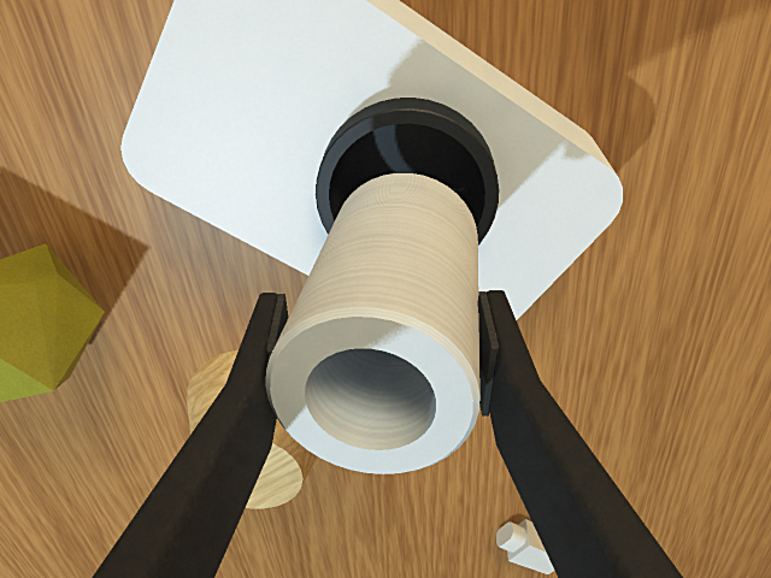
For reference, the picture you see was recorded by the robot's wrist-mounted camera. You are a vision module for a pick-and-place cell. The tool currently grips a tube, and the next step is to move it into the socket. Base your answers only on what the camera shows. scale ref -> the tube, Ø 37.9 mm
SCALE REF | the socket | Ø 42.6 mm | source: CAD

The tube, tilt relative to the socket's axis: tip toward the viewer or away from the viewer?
Away
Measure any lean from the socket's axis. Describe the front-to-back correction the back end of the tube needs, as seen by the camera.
Leaning away from the camera
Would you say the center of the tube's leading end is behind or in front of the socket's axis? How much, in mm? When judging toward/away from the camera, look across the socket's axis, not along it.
7 mm behind
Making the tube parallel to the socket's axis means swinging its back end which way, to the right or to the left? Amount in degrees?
4° right
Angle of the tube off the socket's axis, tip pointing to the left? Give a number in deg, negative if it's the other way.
-4
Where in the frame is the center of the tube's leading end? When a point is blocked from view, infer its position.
[405, 241]
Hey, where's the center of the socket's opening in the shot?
[406, 200]
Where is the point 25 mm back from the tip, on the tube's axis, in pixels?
[394, 290]
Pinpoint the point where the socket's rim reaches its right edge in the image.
[484, 203]
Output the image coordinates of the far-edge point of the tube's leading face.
[401, 302]
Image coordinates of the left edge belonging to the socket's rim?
[328, 196]
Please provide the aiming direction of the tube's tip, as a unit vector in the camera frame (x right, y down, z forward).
[0.13, -0.51, 0.85]
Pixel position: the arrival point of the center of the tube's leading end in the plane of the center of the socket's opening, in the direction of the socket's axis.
[406, 221]
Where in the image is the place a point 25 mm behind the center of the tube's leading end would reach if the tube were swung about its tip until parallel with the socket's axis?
[402, 296]
